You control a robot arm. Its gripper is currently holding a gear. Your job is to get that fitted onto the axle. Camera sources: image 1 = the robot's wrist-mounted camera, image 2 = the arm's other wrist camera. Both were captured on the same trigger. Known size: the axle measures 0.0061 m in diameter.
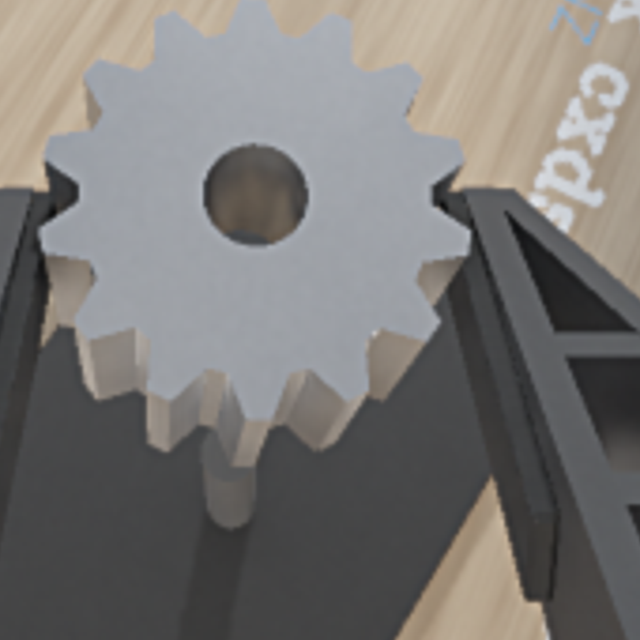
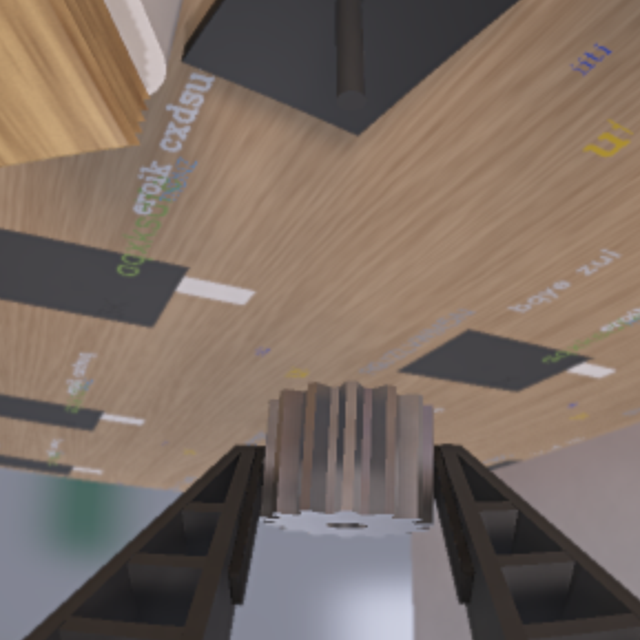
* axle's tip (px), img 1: (229, 452)
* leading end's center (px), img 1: (240, 274)
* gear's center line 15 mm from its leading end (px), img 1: (252, 211)
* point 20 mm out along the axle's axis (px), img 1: (228, 412)
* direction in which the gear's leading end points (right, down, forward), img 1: [-0.04, 0.46, 0.89]
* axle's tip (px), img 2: (351, 100)
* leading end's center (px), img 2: (351, 410)
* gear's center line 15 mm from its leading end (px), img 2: (347, 503)
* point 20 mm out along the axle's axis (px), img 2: (353, 176)
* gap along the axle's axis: 65.5 mm
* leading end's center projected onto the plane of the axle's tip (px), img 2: (345, 100)
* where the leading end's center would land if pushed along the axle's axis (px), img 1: (240, 452)
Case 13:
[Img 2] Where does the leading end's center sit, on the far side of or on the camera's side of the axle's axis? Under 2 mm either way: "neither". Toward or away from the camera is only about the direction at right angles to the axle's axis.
neither
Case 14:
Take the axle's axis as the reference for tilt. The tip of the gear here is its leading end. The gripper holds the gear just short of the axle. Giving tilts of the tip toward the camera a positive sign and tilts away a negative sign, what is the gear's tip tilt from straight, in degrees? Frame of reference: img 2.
-2°
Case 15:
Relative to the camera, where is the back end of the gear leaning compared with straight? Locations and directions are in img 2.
Toward the camera
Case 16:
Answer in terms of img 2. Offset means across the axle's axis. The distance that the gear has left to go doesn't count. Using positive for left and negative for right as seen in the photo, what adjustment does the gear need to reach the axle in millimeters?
-1.2 mm
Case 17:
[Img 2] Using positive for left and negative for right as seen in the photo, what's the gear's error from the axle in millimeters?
+1.2 mm
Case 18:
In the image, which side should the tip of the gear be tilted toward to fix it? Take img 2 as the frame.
Left
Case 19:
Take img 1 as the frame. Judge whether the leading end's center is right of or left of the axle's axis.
right
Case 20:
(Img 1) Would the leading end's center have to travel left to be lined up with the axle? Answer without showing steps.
yes
